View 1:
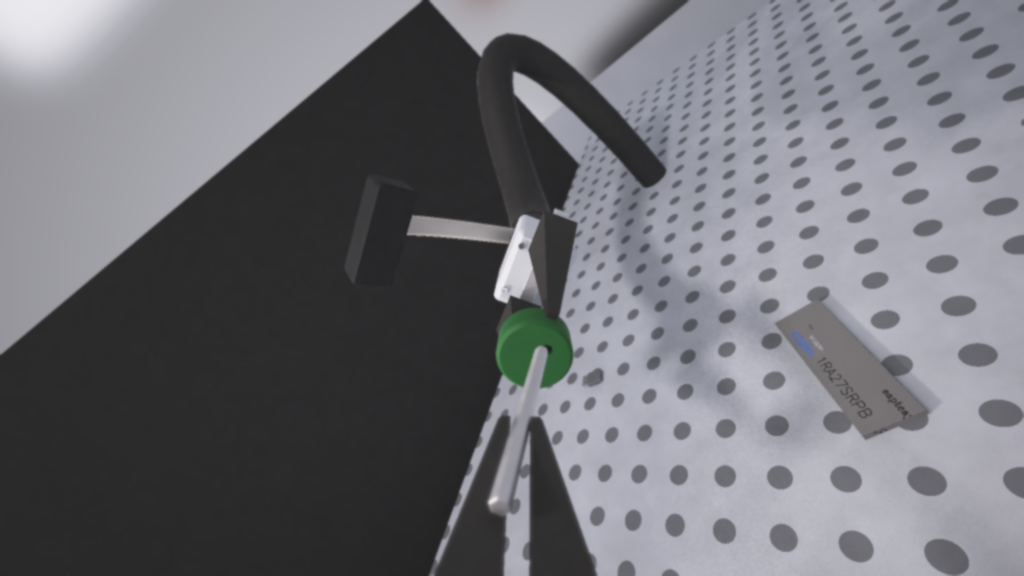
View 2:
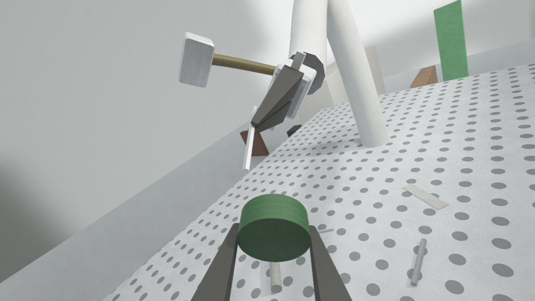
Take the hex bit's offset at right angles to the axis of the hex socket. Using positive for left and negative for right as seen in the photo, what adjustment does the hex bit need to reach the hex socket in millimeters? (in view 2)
-14.1 mm

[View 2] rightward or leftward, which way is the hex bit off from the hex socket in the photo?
leftward

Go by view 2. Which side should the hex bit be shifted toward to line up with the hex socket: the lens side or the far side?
the far side

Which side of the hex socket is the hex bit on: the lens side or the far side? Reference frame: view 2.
the lens side

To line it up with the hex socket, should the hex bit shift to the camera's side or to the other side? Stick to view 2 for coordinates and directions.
the other side

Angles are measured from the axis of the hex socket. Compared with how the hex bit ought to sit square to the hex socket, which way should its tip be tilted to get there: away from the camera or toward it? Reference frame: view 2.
Toward it

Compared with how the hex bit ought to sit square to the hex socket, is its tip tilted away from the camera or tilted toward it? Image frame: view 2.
Away from the camera
